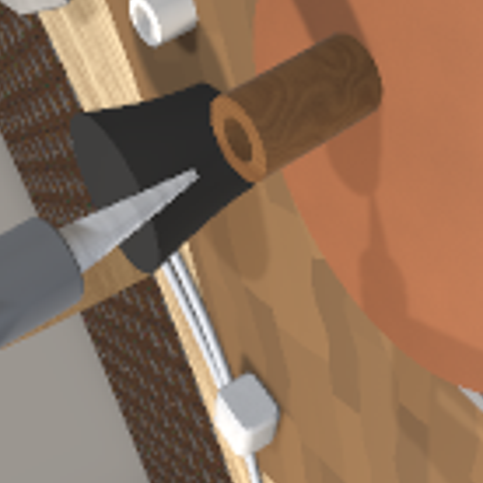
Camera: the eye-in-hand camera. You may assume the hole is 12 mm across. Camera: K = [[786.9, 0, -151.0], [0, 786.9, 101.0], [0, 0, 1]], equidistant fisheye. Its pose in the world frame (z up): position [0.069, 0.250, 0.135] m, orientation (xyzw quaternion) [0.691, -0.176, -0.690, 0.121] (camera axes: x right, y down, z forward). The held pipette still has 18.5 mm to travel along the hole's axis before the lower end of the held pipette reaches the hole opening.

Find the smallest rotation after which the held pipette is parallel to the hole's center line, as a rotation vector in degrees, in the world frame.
[-2, -10, 0]

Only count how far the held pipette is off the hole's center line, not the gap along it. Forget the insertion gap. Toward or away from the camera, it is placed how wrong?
Too much toward the camera

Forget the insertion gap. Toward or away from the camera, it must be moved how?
Away from the camera

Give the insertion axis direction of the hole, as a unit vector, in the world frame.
[0.00, 0.00, -1.00]

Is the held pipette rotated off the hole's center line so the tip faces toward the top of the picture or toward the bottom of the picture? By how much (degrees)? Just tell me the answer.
3.8 deg up

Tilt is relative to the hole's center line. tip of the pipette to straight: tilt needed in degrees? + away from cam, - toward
-9.7°

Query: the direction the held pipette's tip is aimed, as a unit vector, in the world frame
[-0.18, 0.03, -0.98]

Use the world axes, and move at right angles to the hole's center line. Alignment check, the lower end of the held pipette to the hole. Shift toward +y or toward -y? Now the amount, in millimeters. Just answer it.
0.0 mm
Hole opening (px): x=237, y=139
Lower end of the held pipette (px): x=193, y=174
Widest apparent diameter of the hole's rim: 50 px
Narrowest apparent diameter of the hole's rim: 21 px
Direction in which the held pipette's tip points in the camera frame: [0.89, -0.42, 0.20]
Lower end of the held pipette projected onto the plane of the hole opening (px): x=259, y=138
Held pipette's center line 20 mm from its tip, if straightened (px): x=116, y=215
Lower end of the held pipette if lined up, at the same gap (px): x=174, y=173
